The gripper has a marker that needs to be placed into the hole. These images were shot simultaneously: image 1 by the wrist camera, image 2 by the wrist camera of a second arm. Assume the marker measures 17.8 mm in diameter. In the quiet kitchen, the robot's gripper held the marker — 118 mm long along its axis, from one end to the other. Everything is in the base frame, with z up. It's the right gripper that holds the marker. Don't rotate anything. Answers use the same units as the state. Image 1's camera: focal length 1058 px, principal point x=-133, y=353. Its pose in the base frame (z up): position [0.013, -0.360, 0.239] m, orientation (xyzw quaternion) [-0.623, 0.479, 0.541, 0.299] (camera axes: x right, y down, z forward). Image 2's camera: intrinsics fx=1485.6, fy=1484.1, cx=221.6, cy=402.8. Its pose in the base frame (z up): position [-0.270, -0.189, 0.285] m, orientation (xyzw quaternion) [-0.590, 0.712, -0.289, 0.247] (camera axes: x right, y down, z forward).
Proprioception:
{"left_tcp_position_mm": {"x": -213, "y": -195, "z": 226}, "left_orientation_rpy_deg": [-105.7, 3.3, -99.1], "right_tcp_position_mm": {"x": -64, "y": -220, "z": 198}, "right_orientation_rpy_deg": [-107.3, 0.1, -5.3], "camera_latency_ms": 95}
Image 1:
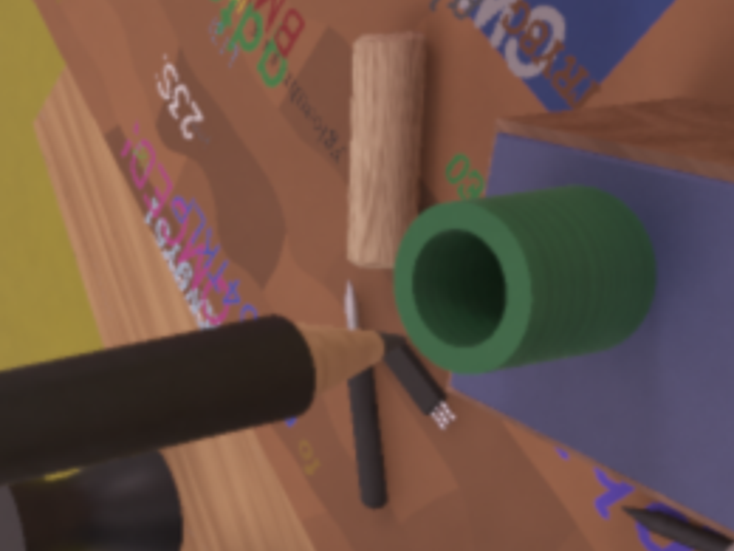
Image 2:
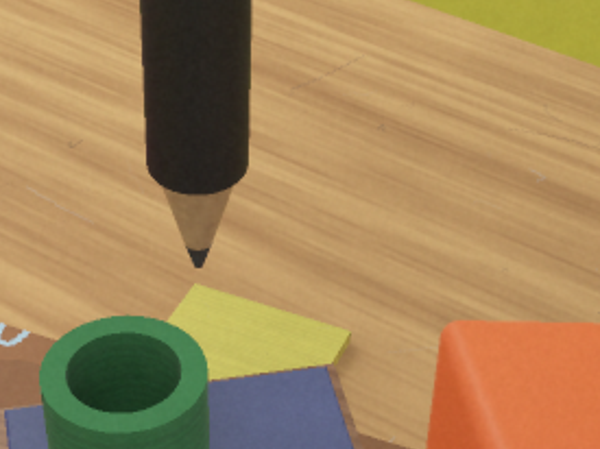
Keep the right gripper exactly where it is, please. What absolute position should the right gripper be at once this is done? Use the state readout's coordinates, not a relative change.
{"x": -64, "y": -220, "z": 198}
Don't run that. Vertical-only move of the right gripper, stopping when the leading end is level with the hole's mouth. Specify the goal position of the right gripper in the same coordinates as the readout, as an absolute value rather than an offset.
{"x": -64, "y": -220, "z": 172}
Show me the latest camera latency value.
95 ms
